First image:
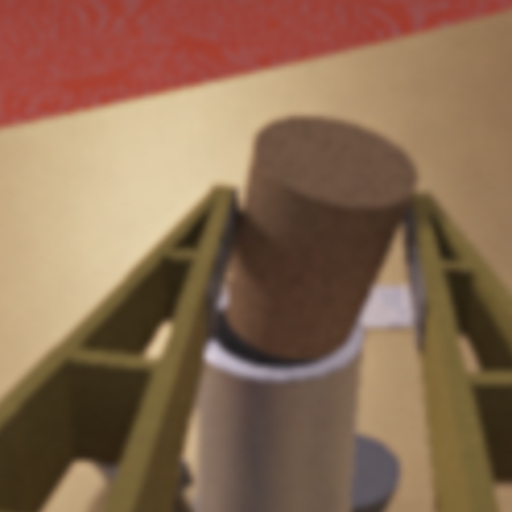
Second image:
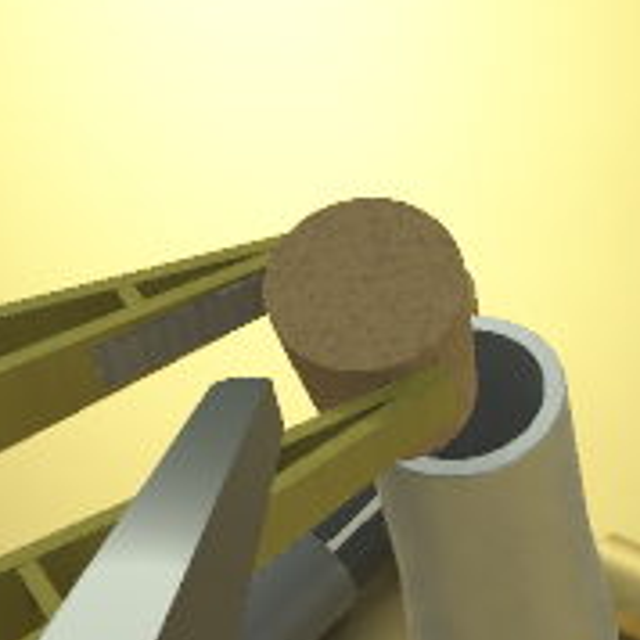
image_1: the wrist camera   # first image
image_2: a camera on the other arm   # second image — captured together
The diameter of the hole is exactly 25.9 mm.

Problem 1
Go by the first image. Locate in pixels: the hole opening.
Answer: (279, 328)

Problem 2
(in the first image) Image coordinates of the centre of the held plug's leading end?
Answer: (289, 314)

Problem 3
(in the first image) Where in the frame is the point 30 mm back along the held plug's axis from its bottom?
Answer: (331, 175)

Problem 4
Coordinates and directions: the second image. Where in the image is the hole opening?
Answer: (461, 393)

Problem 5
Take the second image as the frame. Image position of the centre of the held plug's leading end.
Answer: (397, 391)

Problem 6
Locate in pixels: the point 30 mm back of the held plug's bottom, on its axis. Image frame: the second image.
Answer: (368, 293)

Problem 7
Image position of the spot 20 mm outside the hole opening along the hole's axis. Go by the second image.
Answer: (442, 308)

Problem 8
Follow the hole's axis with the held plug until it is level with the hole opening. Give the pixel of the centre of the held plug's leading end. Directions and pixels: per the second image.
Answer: (408, 434)

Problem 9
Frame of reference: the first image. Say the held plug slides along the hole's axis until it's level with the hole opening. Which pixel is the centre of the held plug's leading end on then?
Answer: (287, 361)

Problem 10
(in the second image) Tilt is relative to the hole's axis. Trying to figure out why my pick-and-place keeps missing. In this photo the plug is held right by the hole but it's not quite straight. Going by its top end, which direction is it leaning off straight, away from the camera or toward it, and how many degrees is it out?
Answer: Toward the camera, 12.5°

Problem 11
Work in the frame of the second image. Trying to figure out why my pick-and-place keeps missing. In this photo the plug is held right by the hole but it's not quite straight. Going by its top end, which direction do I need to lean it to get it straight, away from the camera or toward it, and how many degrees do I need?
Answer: Away from the camera, 12.5°

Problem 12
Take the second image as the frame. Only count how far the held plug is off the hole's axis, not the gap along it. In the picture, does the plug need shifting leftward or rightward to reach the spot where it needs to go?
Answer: It needs shifting rightward.

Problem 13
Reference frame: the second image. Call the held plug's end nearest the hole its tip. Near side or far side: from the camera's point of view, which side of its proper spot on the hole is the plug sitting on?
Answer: Near side

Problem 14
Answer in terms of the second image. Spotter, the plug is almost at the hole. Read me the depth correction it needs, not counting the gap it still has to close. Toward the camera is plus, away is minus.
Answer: -5.7 mm
